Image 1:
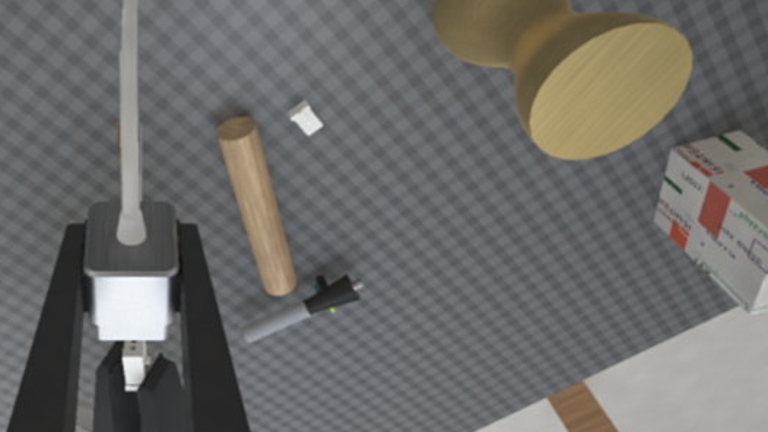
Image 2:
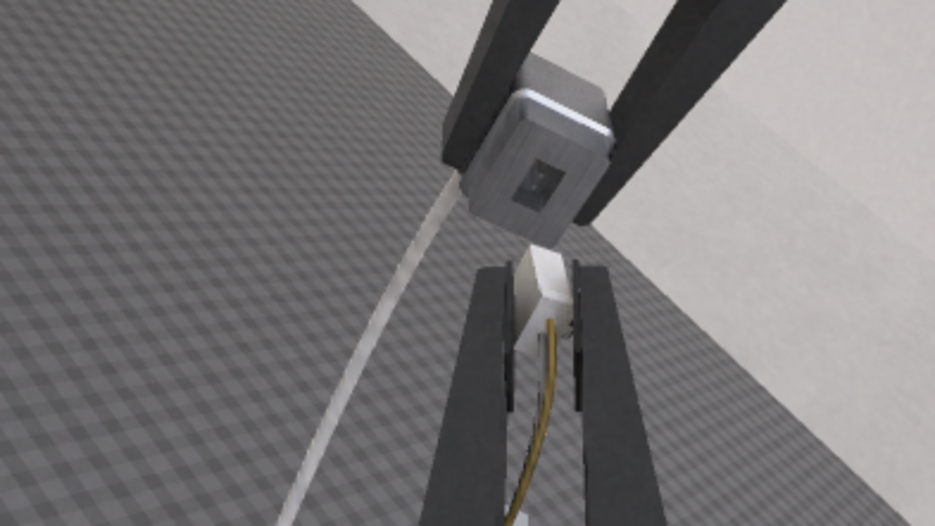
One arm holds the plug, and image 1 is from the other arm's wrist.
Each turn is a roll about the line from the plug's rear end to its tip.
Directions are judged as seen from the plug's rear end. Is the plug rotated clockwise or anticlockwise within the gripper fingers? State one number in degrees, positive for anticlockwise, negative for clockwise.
-27
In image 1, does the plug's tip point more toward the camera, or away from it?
toward
